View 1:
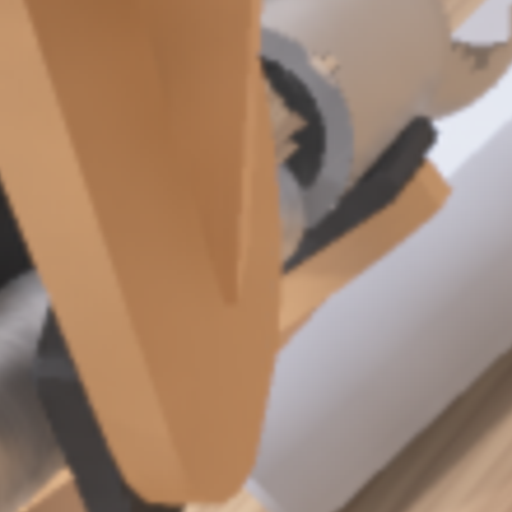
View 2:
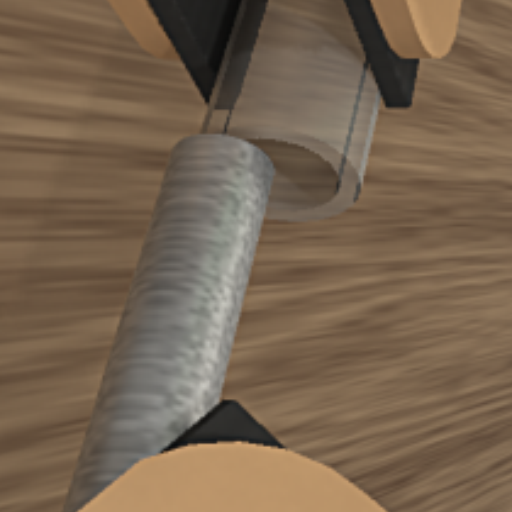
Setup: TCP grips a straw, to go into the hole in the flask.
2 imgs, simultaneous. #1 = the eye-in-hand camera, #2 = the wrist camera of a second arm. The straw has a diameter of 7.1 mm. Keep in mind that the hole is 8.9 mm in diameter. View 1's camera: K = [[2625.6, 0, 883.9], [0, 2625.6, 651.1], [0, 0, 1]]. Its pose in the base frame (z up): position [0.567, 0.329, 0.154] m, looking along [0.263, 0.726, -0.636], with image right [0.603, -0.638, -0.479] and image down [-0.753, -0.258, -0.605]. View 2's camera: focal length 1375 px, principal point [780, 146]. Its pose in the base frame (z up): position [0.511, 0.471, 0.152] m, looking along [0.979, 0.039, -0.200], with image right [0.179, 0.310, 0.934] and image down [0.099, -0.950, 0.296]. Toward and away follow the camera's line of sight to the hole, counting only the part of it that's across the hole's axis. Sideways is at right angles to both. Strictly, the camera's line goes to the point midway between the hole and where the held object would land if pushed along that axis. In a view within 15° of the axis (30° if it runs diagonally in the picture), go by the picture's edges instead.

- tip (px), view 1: [240, 210]
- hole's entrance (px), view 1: [243, 135]
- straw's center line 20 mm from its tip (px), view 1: [137, 292]
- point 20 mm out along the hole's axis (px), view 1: [147, 215]
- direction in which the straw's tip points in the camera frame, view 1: [0.01, -0.35, 0.94]
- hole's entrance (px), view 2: [277, 175]
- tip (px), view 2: [222, 164]
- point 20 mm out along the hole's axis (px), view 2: [211, 422]
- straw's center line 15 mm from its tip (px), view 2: [173, 346]
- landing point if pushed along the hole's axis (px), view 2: [225, 156]
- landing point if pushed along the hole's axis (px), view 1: [243, 207]

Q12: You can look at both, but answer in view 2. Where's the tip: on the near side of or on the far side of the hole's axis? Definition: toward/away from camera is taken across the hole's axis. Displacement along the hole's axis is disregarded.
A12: near side

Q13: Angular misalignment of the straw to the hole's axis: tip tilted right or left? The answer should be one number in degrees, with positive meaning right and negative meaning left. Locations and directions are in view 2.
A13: -1.2

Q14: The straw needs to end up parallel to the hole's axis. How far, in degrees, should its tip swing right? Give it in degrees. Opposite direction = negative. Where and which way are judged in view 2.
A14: +1.2

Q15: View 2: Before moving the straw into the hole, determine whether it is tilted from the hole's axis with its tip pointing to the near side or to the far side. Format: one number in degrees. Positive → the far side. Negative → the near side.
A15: +0.8
